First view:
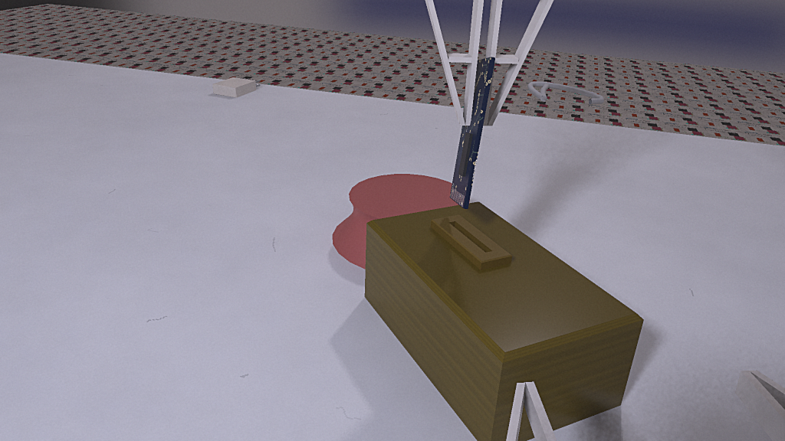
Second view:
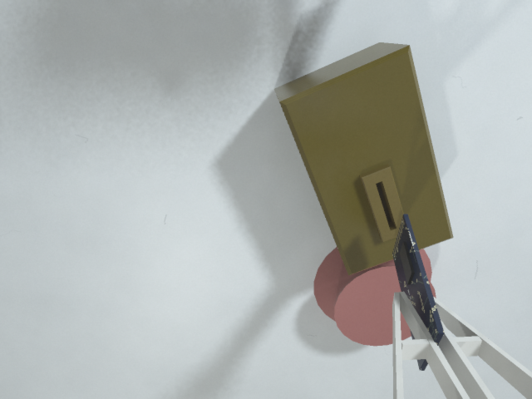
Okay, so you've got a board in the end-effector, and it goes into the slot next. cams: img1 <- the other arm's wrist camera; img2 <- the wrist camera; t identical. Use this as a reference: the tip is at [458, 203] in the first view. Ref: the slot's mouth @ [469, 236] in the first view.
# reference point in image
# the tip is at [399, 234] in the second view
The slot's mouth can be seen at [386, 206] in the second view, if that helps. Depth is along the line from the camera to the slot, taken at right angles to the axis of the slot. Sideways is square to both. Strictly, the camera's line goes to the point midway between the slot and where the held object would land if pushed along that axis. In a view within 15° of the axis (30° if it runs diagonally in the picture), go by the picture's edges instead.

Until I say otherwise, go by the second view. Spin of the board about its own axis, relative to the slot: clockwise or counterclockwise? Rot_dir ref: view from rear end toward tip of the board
clockwise

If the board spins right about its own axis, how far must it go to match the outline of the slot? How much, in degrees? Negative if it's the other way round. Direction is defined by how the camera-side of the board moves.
-21.1

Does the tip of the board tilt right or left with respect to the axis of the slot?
right

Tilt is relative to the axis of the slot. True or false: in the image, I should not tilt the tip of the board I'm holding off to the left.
False

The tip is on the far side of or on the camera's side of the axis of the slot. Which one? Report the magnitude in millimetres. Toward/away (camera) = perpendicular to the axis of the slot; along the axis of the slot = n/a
8.5 mm to the far side

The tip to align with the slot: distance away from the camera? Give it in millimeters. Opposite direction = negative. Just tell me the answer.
-8.5

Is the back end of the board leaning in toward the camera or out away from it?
away

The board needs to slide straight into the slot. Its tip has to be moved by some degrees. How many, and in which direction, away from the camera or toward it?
7.3 degrees, away from the camera.

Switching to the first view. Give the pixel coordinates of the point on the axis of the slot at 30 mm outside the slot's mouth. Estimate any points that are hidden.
[478, 152]

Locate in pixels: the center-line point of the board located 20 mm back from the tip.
[468, 145]

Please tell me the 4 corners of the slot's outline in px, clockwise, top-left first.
[448, 222], [455, 221], [492, 251], [485, 252]

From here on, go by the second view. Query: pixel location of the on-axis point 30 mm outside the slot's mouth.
[417, 246]

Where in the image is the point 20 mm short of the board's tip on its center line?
[410, 274]

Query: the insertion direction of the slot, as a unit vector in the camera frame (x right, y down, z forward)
[-0.04, -0.42, 0.91]

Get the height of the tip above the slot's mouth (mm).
8.5

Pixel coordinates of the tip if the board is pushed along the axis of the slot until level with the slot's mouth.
[391, 224]

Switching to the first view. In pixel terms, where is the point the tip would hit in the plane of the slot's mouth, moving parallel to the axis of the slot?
[456, 225]

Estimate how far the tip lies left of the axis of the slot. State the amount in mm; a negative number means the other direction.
5.0

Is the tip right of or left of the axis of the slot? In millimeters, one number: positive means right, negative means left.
-5.0
